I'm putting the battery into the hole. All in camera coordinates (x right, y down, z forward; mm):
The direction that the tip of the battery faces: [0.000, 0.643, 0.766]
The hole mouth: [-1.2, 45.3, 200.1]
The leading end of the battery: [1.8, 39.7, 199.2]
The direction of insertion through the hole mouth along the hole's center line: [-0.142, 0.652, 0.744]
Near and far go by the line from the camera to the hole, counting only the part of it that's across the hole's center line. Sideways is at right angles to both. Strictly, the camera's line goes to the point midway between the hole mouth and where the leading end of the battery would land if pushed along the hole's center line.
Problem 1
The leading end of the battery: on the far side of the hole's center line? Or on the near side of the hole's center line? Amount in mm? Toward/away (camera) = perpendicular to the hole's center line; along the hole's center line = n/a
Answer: far side, 4.1 mm
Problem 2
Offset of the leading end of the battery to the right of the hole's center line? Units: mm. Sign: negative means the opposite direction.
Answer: 1.4
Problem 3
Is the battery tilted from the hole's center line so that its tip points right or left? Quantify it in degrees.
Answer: right, 7.6°
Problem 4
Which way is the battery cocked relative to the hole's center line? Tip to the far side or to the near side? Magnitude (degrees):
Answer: far side, 3.3°
